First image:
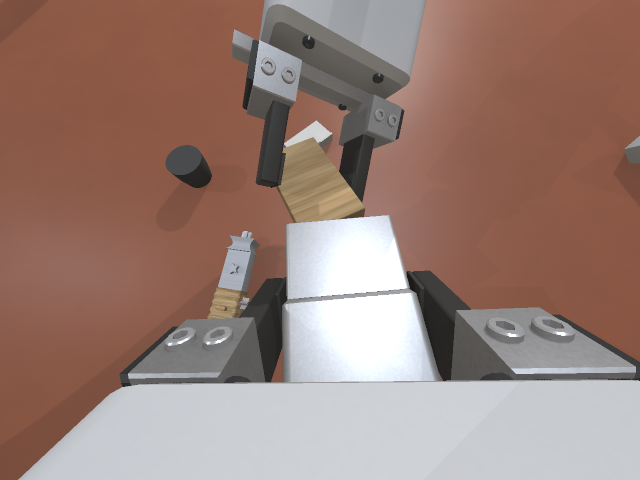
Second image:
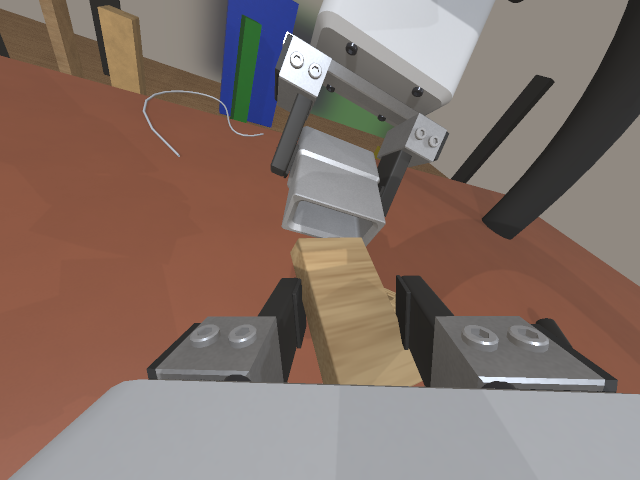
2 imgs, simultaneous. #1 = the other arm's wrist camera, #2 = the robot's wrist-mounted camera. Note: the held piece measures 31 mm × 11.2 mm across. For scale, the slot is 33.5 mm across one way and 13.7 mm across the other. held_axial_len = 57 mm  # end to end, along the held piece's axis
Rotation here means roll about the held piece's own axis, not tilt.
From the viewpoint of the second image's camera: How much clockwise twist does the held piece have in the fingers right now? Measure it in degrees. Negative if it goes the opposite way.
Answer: 30

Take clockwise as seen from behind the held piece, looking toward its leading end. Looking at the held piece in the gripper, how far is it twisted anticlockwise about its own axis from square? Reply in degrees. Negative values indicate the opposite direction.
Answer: -30

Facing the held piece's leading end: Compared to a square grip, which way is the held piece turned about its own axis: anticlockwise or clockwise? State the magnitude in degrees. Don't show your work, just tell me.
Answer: Anticlockwise, 30 deg

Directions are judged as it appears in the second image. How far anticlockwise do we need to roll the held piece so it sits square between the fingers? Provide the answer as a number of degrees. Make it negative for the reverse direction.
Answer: 30
